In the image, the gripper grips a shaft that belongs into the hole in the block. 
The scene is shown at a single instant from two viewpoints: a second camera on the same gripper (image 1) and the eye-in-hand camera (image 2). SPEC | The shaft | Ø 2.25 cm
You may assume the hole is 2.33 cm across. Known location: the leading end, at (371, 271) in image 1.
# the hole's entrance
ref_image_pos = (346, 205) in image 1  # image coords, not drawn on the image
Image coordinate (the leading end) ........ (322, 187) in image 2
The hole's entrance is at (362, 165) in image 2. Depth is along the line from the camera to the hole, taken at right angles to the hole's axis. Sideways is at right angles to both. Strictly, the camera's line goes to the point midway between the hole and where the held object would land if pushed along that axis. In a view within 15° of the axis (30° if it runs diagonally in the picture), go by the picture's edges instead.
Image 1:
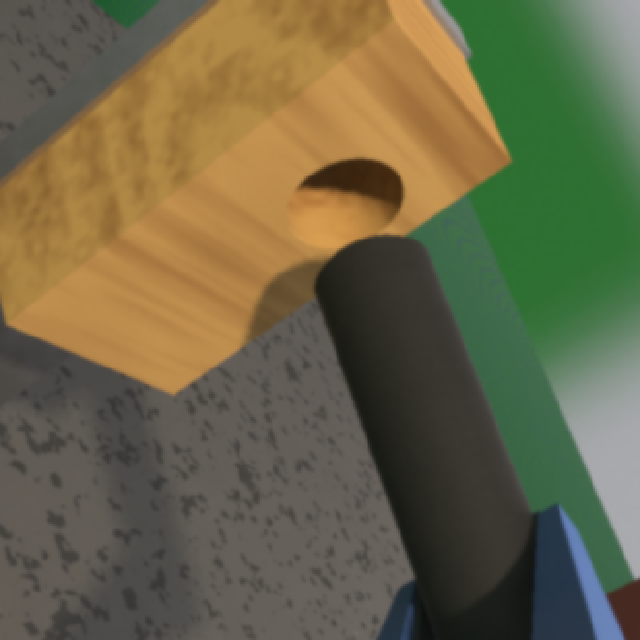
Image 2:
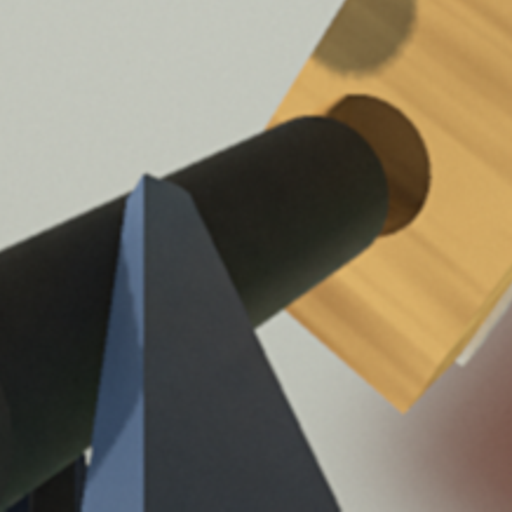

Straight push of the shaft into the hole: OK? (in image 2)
Yes. It's lined up and straight, so guide it straight in.
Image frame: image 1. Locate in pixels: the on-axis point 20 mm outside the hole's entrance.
(378, 289)
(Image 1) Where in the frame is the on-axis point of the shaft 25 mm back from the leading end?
(413, 383)
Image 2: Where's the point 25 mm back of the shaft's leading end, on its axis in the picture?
(249, 229)
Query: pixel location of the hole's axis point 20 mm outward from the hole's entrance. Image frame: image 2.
(310, 195)
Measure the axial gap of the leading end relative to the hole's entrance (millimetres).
15.6
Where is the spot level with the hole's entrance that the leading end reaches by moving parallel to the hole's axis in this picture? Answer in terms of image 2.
(361, 164)
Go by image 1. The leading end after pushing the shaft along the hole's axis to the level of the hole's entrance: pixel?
(346, 206)
